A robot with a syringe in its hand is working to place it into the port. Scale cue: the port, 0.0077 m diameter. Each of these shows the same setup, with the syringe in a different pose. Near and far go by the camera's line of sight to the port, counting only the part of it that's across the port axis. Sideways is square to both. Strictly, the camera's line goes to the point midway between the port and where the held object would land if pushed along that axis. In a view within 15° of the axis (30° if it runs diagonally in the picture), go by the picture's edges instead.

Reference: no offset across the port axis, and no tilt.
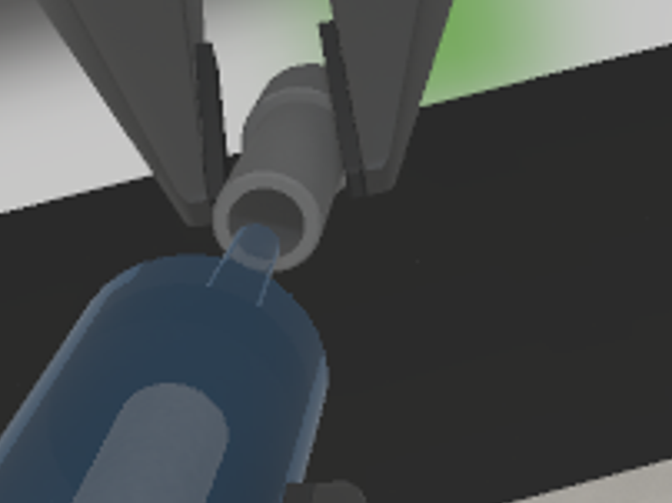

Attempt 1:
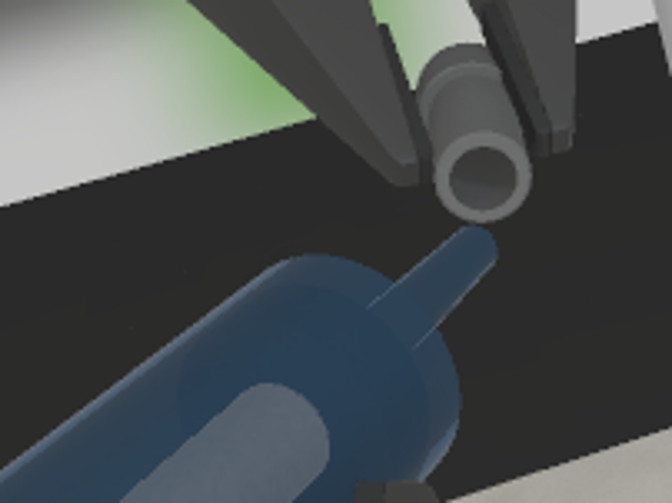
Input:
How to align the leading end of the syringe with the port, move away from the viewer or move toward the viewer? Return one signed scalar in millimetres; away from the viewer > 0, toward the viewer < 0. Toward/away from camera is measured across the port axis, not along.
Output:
3

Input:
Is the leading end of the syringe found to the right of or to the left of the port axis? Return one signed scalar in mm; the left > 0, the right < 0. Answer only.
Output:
2

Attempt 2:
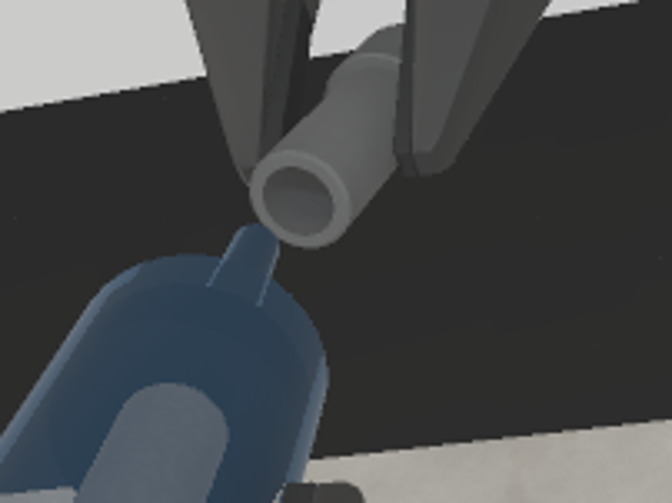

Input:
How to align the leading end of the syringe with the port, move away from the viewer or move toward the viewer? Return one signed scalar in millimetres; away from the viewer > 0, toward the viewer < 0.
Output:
-2

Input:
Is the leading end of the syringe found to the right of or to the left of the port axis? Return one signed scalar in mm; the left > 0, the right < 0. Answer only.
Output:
0

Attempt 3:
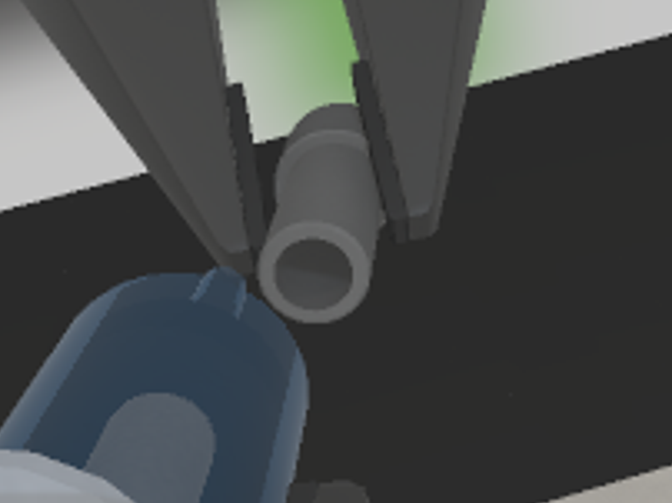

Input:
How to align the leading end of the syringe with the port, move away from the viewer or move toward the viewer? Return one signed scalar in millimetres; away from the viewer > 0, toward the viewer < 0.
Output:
-4

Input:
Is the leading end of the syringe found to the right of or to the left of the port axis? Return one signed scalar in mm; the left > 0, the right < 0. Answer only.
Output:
8

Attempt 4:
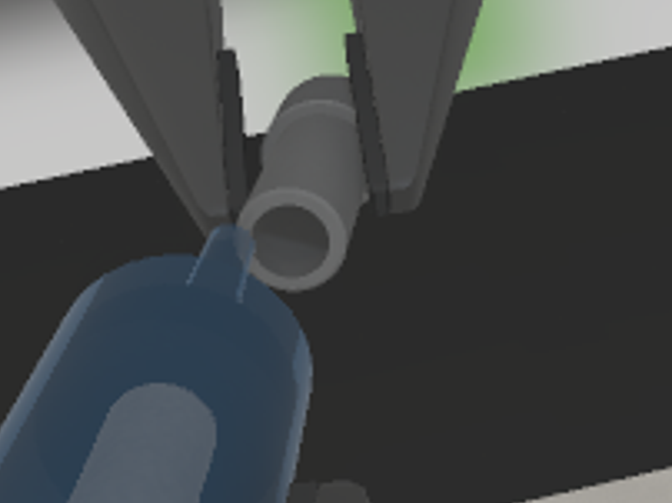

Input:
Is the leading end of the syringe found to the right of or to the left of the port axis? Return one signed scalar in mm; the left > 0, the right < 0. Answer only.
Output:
5

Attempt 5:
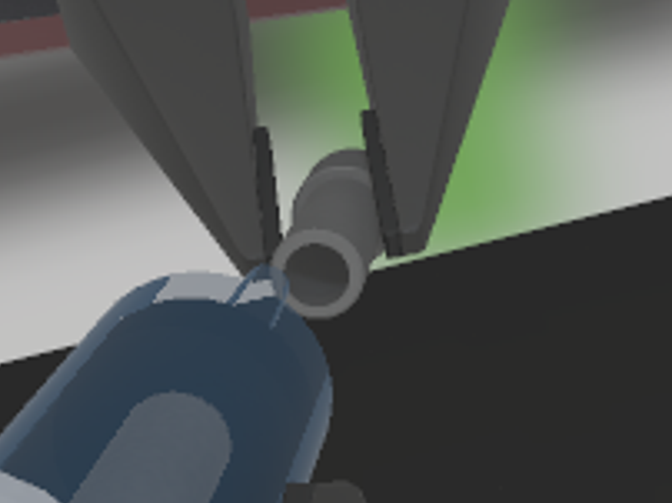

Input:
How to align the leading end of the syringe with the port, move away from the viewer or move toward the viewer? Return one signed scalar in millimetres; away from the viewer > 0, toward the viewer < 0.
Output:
6

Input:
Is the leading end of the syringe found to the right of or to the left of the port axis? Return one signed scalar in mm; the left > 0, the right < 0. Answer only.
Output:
4

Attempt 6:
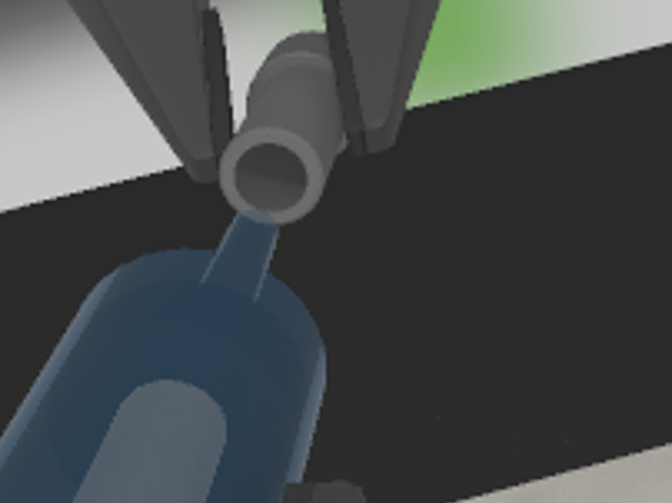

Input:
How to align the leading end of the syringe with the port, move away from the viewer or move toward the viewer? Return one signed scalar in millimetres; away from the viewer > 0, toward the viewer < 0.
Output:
0

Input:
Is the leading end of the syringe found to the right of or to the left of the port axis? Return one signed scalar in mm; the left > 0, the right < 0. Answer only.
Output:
-1

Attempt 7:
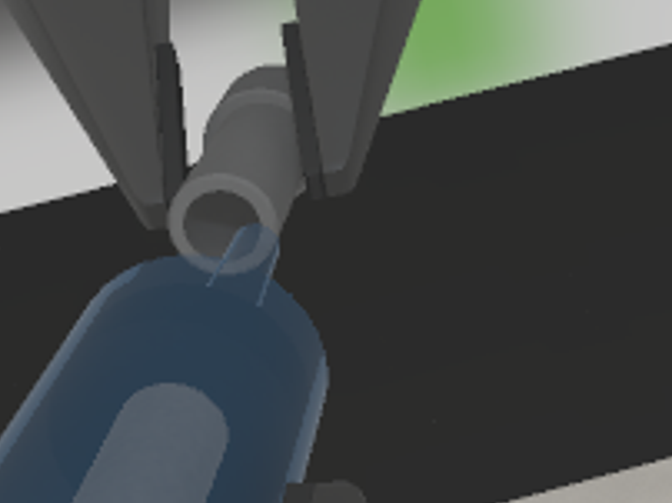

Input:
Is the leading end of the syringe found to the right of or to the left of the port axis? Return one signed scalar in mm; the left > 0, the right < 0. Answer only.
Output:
-4
